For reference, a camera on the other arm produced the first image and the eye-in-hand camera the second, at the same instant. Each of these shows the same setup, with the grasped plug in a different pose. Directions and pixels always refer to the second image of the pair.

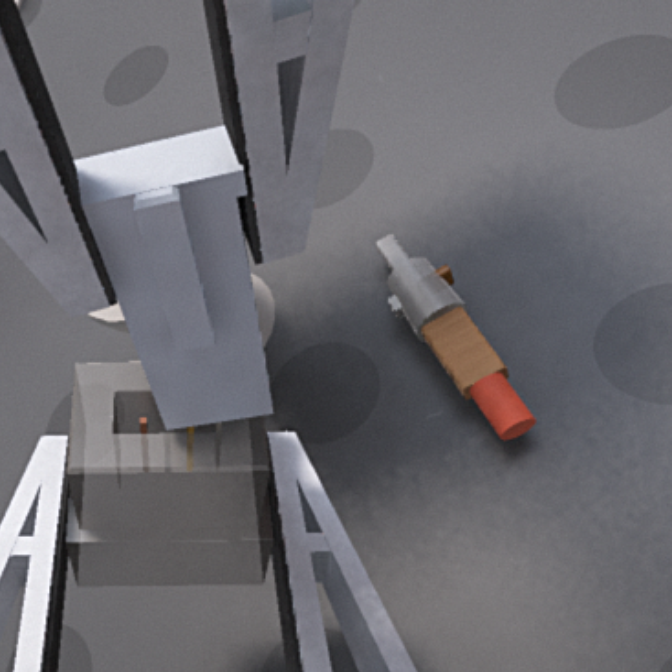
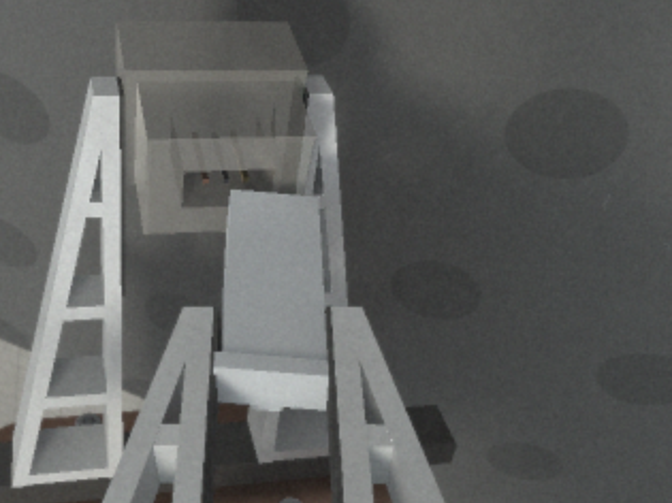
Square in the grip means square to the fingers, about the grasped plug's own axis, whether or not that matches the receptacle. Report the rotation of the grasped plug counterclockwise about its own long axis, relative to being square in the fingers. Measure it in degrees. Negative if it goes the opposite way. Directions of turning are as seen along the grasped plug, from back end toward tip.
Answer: -7
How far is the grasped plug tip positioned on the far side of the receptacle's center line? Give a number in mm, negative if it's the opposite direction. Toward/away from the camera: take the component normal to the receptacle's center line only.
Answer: 3
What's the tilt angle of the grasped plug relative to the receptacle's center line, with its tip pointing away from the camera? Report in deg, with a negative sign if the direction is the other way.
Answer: 4
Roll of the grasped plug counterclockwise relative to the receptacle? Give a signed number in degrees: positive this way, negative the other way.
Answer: 1
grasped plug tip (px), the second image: (272, 207)
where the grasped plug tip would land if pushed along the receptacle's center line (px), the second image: (267, 194)

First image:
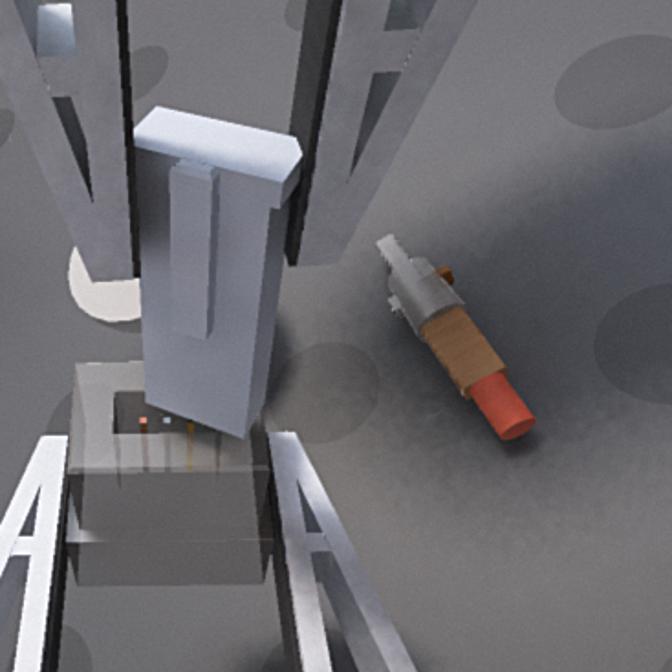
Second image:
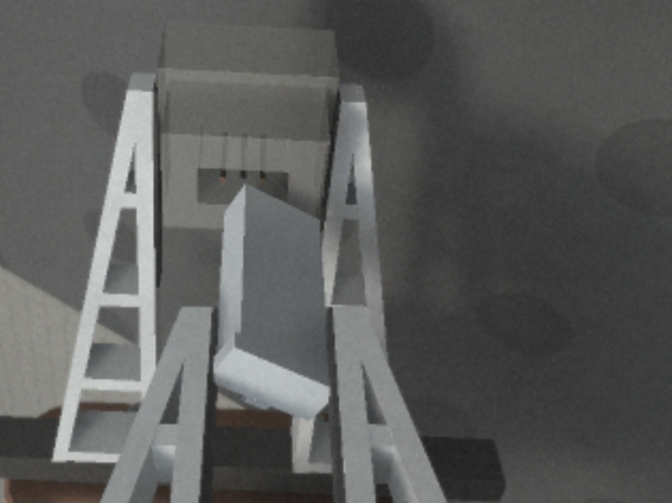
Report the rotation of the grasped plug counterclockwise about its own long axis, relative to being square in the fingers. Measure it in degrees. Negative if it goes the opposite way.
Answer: -32
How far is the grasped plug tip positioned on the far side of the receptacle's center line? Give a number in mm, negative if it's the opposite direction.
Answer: 2
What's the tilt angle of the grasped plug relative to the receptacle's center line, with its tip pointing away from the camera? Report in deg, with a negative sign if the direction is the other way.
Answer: 3
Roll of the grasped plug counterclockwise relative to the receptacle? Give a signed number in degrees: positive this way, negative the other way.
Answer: -27
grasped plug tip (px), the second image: (272, 214)
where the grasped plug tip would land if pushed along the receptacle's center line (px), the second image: (272, 199)

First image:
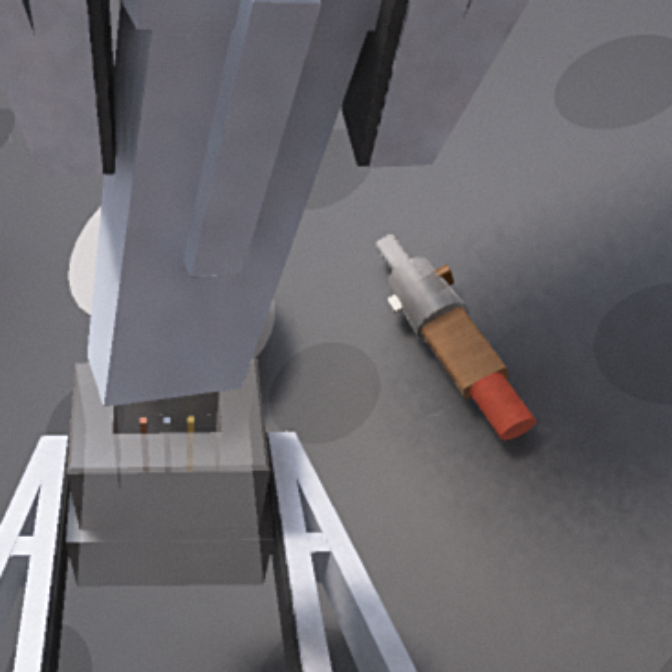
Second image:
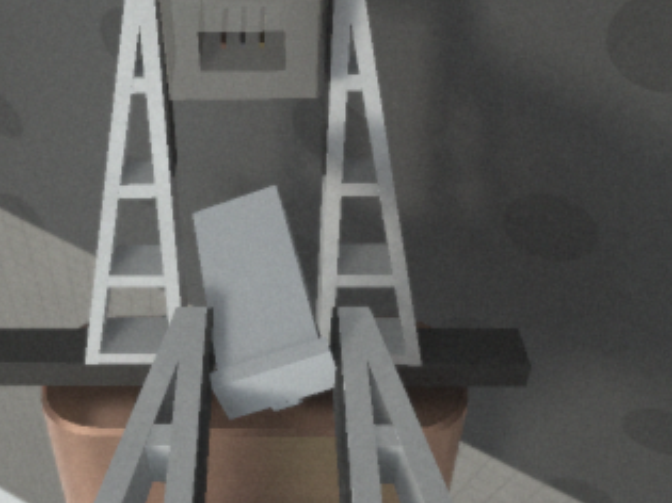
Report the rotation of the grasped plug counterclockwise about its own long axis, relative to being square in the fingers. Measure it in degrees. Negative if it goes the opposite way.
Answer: 16
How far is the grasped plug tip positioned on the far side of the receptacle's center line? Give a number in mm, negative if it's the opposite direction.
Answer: 11
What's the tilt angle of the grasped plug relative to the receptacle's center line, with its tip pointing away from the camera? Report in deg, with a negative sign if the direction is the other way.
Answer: 3
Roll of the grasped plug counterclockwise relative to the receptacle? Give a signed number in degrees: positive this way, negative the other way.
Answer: 16
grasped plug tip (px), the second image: (239, 212)
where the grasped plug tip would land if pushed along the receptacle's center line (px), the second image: (243, 123)

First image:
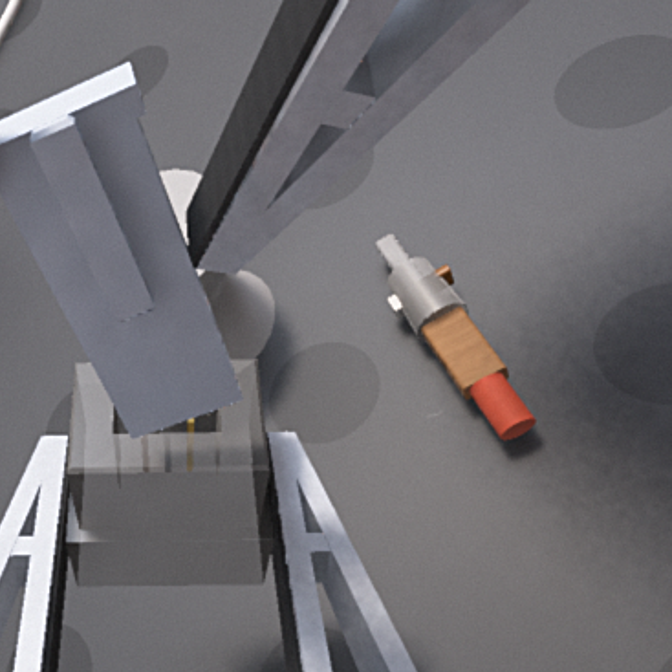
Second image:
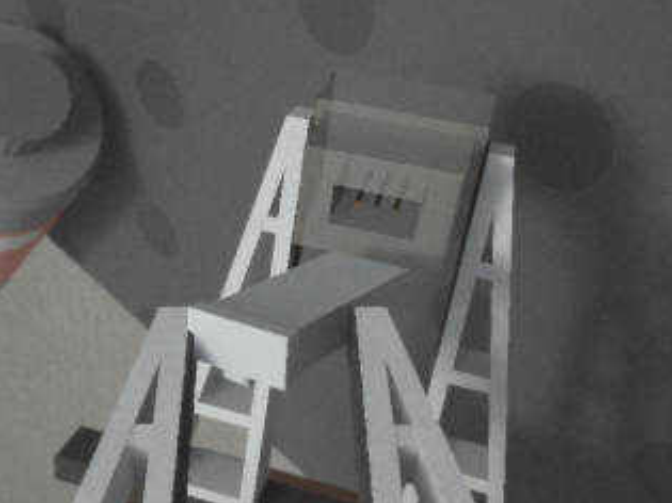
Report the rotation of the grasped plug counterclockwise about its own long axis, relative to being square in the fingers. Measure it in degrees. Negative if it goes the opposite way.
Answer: -4
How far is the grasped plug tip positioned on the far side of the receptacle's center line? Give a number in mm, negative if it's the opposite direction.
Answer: 5
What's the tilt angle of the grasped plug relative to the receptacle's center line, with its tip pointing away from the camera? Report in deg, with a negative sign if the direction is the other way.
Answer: 9
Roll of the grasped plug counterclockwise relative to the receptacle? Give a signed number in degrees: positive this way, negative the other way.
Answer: 8
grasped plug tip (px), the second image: (368, 279)
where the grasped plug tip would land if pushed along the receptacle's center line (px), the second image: (380, 248)

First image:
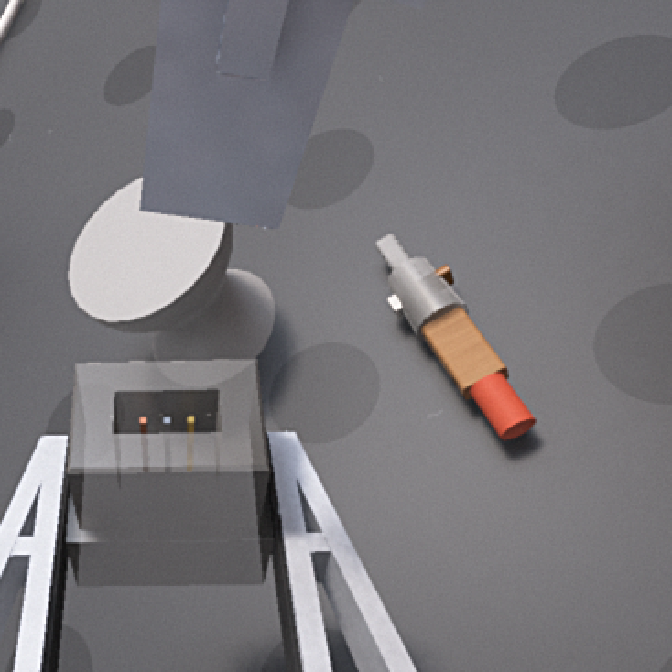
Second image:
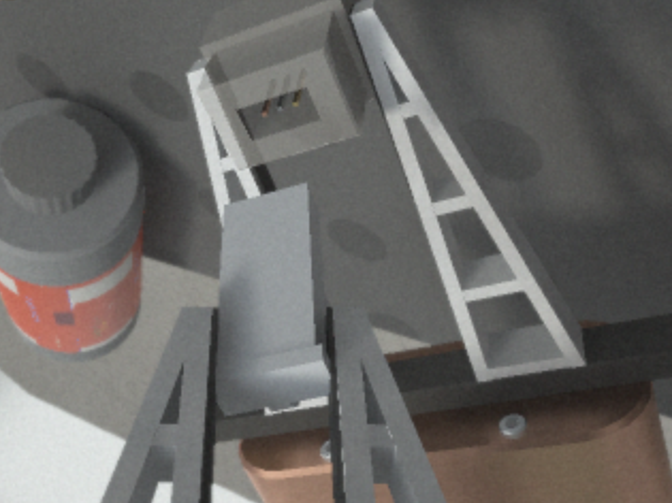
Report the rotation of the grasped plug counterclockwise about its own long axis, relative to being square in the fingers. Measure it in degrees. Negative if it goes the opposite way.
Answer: 19
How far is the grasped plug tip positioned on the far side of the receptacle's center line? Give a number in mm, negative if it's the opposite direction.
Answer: -3
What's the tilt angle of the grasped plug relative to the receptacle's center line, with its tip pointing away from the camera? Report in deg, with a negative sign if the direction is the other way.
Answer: 0
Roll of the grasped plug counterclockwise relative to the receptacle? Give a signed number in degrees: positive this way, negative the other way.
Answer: -5
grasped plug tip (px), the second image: (271, 207)
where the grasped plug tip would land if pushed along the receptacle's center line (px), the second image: (297, 99)

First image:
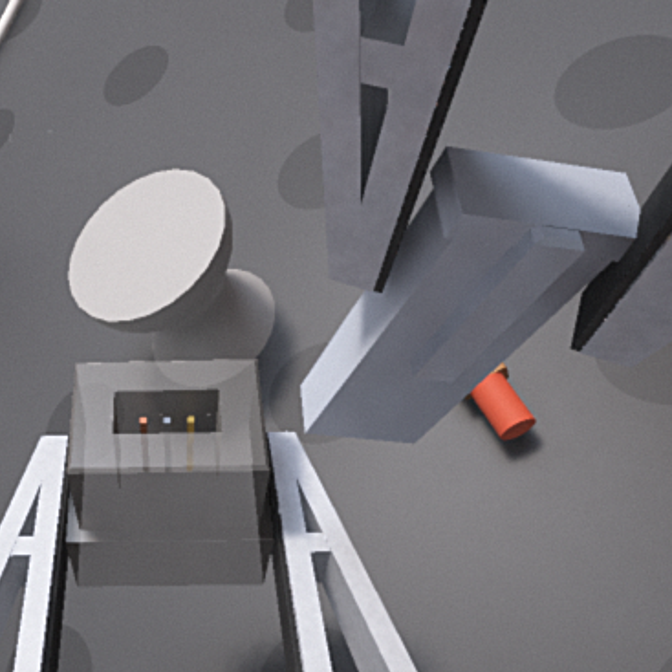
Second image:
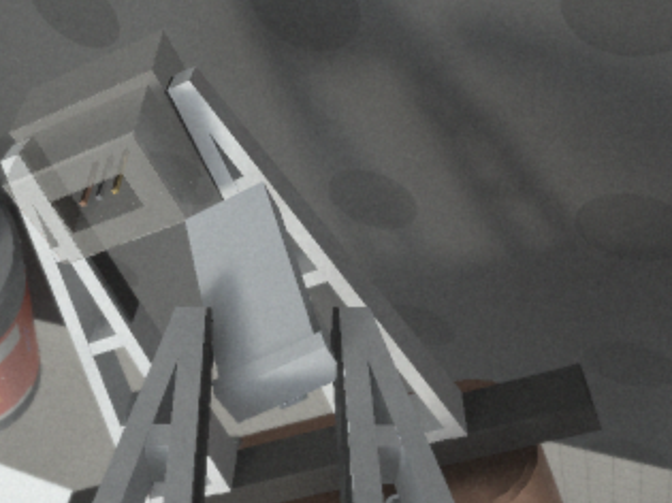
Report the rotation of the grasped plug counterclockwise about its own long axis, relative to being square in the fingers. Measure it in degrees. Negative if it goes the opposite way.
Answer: 24
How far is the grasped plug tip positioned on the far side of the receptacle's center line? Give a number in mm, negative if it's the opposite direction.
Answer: -7
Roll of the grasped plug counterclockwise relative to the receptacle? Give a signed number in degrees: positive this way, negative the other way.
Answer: 0
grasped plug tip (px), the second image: (232, 212)
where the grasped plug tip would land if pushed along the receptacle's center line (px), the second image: (234, 188)
